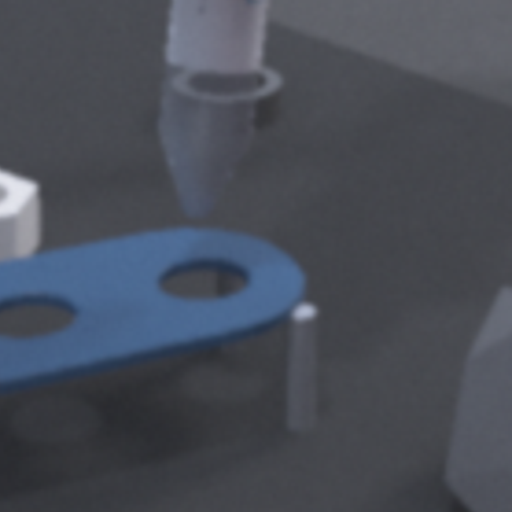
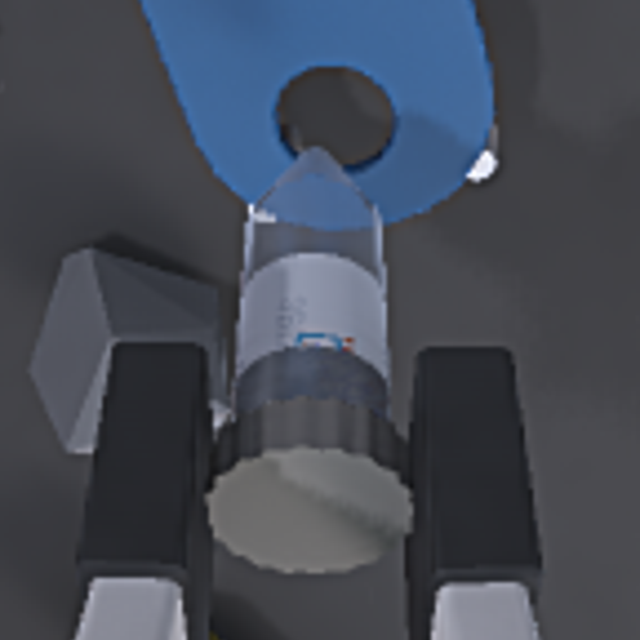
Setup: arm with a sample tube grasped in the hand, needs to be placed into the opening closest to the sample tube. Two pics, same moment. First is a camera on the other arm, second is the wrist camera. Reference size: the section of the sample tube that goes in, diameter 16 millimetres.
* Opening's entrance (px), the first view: (203, 278)
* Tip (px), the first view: (196, 214)
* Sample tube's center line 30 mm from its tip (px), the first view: (214, 47)
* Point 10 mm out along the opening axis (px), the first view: (202, 226)
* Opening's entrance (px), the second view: (333, 121)
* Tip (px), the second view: (315, 159)
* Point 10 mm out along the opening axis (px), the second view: (325, 157)
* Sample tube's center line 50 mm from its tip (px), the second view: (310, 466)
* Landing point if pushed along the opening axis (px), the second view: (326, 114)
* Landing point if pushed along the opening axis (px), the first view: (197, 280)
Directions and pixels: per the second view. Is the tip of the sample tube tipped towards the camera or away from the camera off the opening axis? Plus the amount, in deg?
Towards, 6°
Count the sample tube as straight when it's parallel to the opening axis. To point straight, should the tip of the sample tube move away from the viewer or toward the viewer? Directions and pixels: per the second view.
away
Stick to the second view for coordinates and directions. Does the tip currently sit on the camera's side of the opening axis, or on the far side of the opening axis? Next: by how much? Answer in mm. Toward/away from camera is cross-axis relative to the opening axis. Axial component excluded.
Camera's side, 1 mm
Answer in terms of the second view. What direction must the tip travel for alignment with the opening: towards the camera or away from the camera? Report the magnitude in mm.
Away, 1 mm
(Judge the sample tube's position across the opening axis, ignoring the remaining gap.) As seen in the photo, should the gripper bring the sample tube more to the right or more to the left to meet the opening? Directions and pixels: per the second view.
It should bring it more to the right.
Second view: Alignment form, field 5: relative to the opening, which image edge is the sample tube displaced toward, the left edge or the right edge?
Left edge
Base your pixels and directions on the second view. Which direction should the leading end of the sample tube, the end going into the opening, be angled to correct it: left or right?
right
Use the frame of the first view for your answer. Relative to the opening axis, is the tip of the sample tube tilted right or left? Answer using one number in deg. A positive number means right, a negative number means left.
-7
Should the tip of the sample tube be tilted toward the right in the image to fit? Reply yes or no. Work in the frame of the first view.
yes
